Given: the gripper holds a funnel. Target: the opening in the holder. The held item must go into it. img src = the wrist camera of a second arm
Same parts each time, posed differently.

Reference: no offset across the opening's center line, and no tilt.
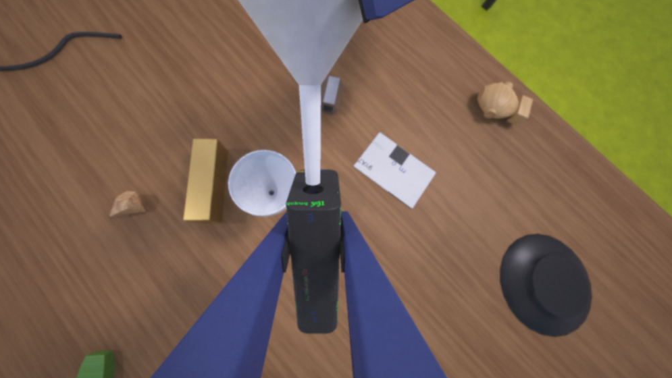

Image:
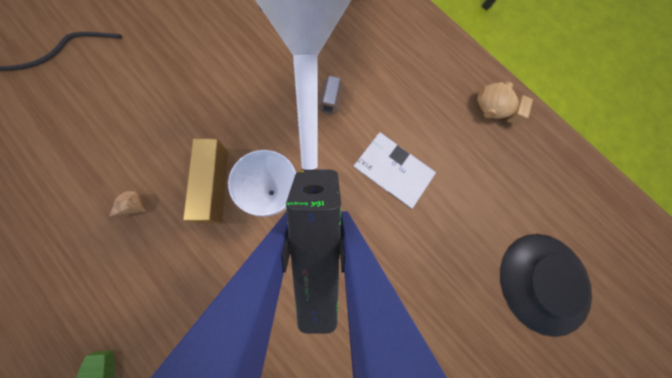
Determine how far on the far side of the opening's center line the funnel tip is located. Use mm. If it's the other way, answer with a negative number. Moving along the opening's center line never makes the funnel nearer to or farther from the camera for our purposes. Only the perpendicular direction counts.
-4.0
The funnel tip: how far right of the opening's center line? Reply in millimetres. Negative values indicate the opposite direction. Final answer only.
-1.1
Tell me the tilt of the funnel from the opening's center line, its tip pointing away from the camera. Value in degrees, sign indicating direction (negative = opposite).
0
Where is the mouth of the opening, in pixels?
[313, 189]

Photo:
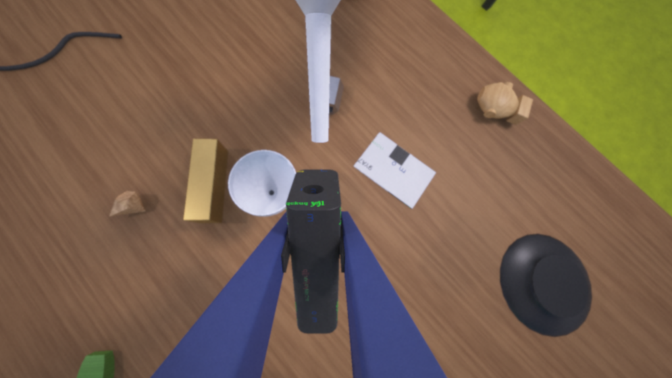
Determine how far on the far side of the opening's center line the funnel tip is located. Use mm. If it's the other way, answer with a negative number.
-3.9
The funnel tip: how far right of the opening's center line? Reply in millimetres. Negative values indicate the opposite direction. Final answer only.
3.1
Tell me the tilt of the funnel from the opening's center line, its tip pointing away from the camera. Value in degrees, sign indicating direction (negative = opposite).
0
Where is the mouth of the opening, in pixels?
[313, 189]

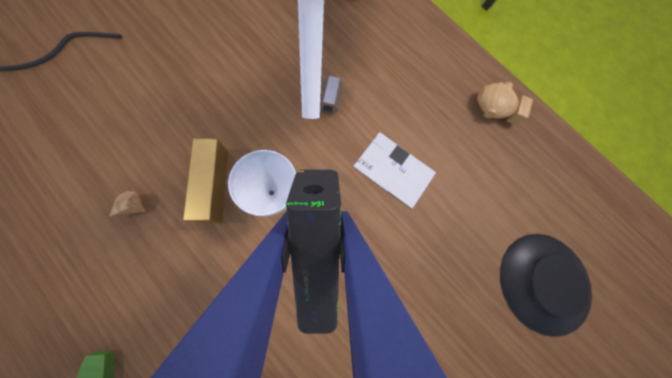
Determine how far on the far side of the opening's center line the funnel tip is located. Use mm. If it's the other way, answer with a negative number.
-3.9
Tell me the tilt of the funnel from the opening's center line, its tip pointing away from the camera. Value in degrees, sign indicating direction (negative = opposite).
2
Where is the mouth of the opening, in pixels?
[313, 189]

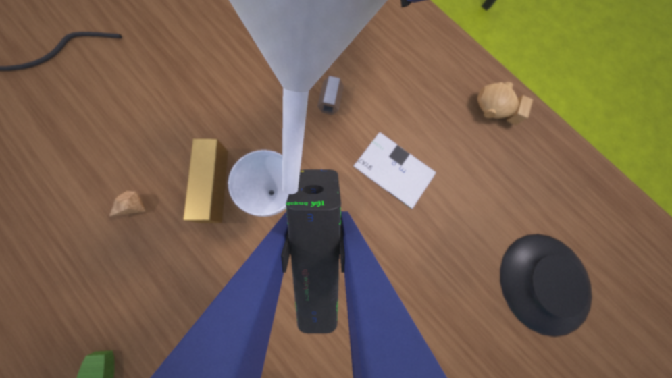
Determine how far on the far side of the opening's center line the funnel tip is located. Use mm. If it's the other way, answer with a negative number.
-6.1
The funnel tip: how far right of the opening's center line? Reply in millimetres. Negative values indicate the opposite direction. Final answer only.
-9.4
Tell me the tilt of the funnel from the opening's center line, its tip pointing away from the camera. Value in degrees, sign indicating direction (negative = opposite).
9
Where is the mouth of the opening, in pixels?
[313, 189]
